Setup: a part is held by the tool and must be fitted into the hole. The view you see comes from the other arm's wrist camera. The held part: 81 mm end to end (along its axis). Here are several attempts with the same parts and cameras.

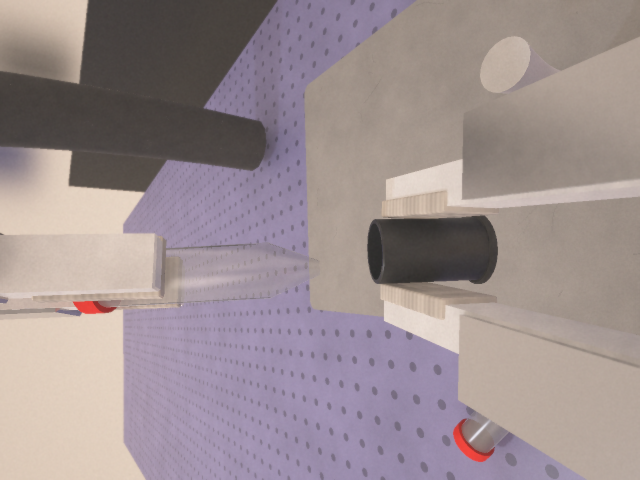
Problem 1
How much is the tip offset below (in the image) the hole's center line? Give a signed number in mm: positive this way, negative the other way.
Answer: 5

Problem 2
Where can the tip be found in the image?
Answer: [319, 267]

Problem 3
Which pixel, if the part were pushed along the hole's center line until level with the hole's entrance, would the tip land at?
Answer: [376, 265]

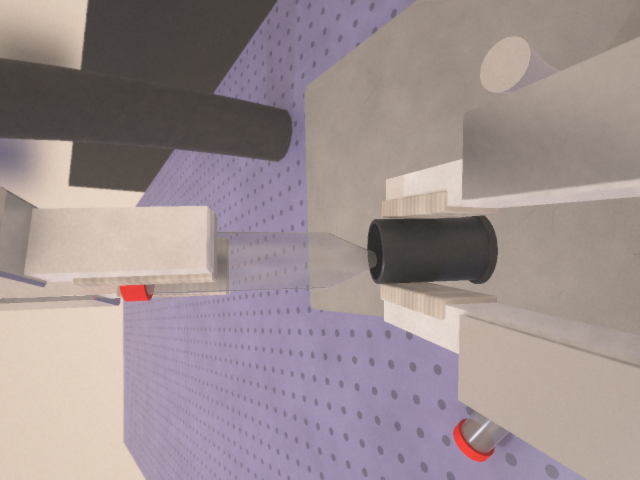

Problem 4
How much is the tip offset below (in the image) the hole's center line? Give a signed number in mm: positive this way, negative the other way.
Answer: 3

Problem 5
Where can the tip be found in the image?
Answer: [374, 259]

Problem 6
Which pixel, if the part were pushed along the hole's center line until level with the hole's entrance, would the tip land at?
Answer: [375, 259]

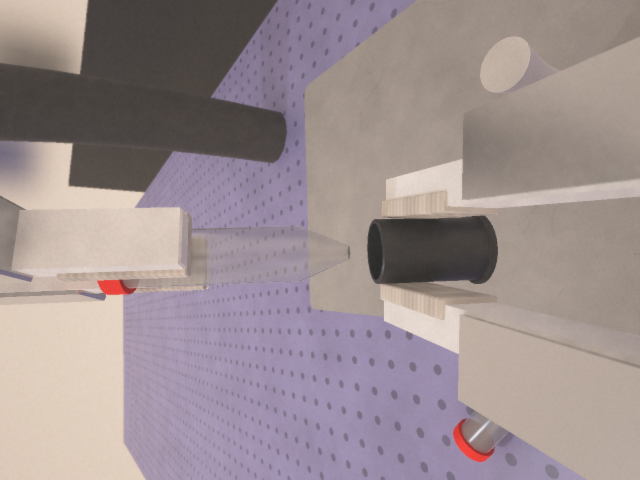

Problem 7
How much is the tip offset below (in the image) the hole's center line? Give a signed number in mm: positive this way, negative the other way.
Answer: 0

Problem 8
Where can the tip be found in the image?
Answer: [348, 252]

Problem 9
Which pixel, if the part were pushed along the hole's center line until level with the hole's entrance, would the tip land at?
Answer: [374, 251]

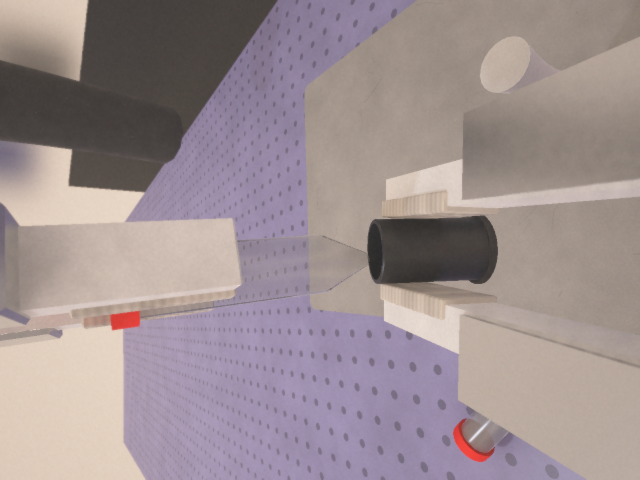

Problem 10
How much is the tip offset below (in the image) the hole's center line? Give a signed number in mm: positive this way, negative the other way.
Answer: 3

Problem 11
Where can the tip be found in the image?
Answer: [365, 259]

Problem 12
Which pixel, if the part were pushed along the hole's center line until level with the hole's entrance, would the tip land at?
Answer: [375, 258]

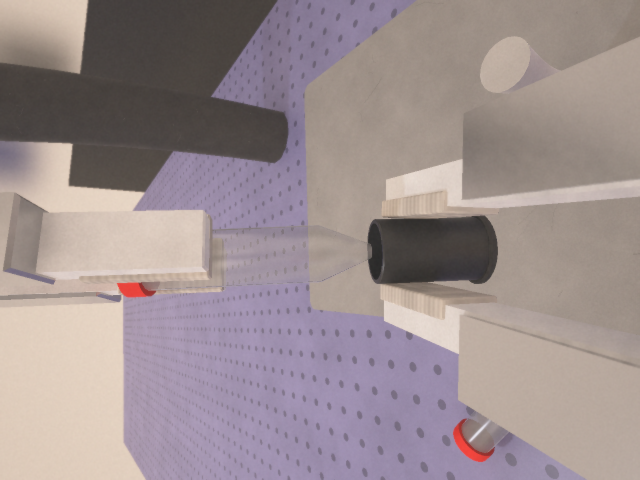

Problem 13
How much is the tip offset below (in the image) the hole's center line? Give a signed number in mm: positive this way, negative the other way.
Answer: 0

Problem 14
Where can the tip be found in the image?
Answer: [370, 251]

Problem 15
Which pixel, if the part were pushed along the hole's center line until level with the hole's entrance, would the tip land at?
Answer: [379, 250]

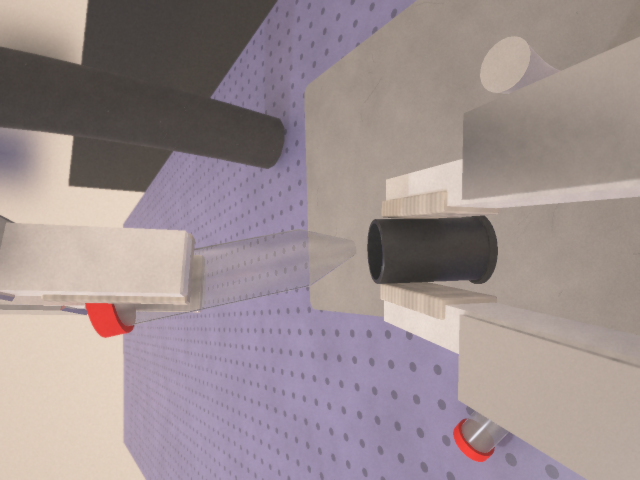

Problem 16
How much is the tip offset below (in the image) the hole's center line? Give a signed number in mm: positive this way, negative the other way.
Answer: -2

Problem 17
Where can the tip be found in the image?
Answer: [354, 247]

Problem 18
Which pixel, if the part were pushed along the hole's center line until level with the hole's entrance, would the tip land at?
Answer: [379, 246]

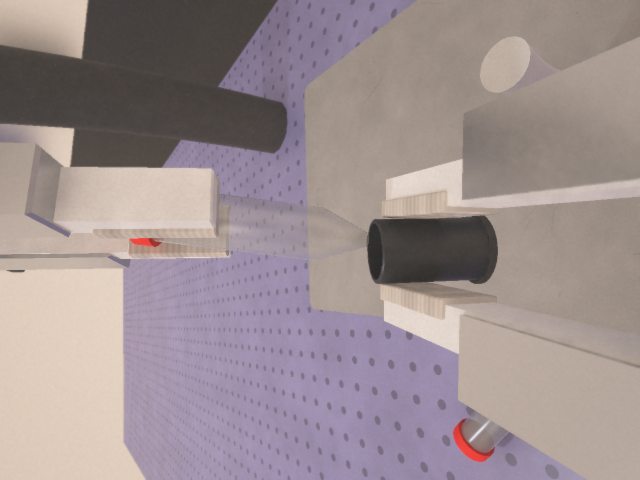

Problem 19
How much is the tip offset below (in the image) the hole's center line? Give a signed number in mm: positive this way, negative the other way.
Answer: -4

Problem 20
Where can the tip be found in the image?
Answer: [367, 239]

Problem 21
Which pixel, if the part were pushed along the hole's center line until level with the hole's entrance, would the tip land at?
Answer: [373, 239]
